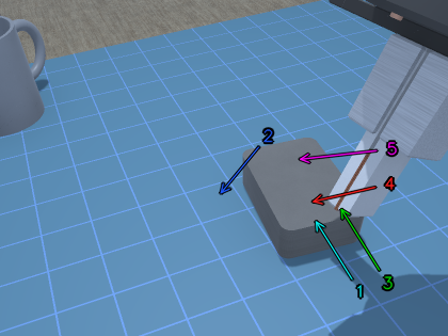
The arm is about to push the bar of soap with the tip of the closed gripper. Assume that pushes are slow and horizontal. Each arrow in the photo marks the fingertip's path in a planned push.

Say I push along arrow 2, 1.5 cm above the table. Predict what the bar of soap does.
It slides, and turns counterclockwise by about 35° (seen from above).
